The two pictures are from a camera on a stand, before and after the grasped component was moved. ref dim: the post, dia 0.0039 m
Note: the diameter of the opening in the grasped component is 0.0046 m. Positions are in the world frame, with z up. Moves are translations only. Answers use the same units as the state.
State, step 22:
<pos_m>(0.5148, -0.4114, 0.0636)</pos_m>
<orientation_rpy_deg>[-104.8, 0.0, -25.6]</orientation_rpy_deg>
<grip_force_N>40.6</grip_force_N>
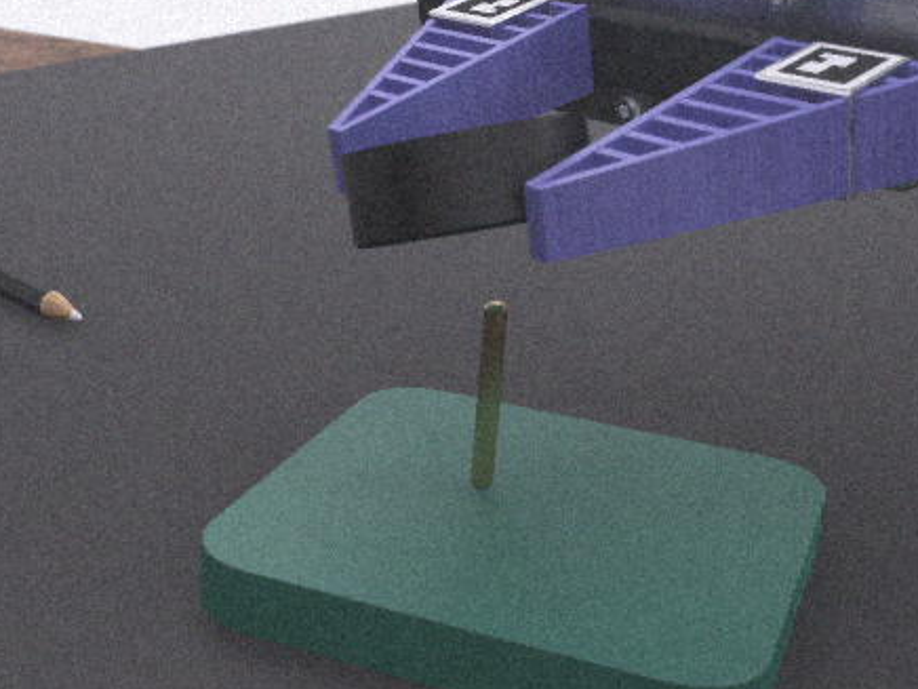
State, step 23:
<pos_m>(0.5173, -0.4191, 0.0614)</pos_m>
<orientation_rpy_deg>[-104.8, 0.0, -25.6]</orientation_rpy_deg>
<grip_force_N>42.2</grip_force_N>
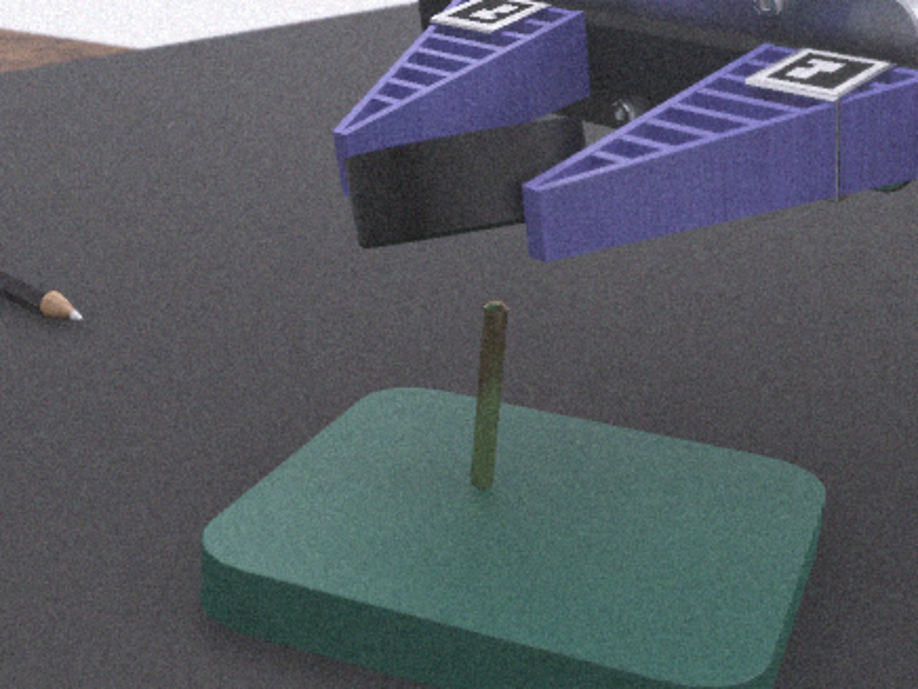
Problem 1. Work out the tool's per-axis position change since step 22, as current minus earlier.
(0.0025, -0.0077, -0.0022)
